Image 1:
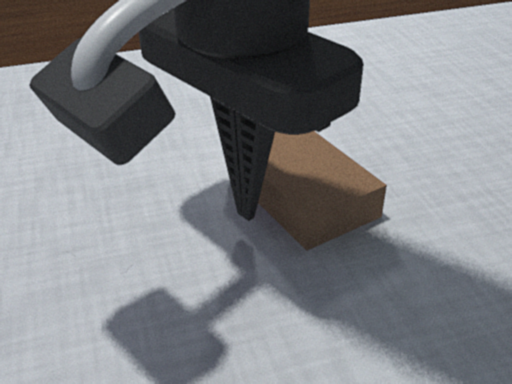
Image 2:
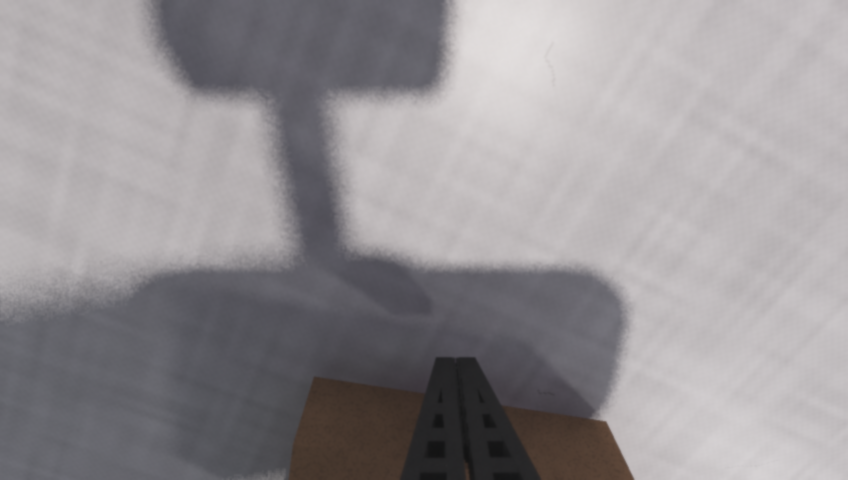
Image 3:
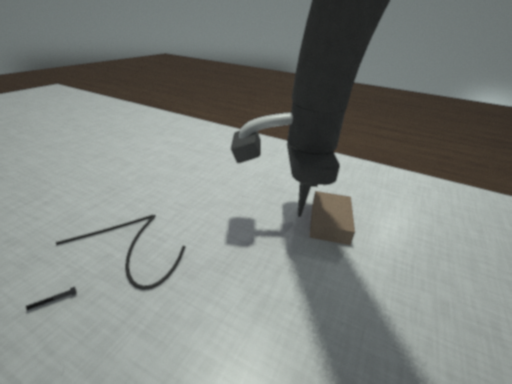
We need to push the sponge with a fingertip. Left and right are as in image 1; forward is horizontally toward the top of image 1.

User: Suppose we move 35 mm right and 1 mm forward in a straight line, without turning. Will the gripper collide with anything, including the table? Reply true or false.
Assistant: true
